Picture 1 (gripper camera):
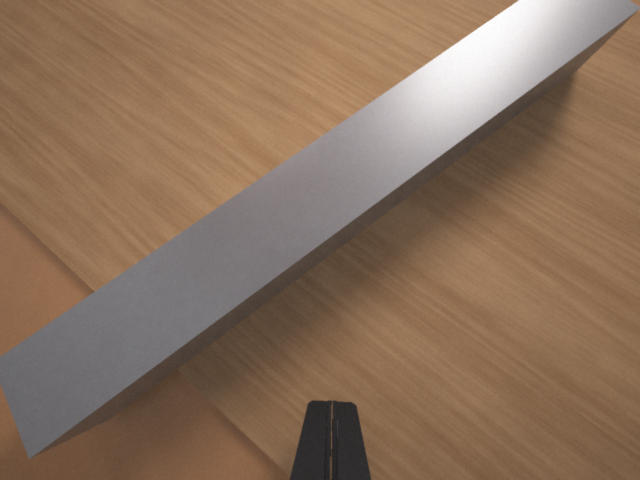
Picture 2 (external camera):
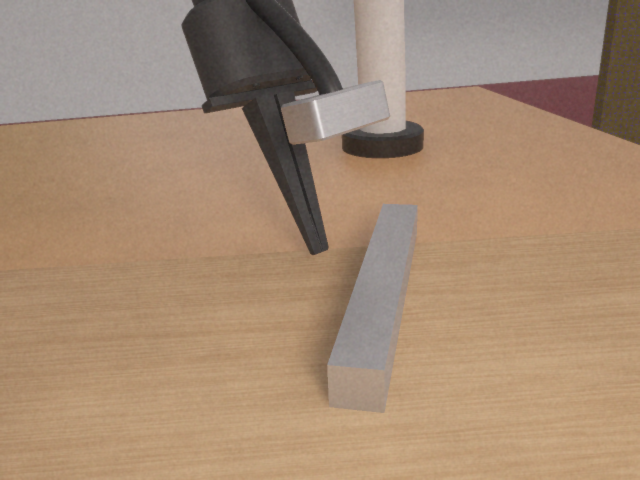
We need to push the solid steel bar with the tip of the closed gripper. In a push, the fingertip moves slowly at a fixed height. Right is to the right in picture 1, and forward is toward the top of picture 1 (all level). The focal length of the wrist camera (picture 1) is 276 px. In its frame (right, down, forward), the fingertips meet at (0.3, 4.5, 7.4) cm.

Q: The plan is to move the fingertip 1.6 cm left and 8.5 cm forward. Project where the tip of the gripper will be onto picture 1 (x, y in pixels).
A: (283, 131)

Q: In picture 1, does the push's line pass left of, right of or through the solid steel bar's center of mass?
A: Left of it

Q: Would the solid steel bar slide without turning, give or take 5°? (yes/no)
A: no

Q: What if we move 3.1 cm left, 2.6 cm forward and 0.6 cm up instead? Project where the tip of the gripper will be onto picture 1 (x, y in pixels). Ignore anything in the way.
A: (219, 305)
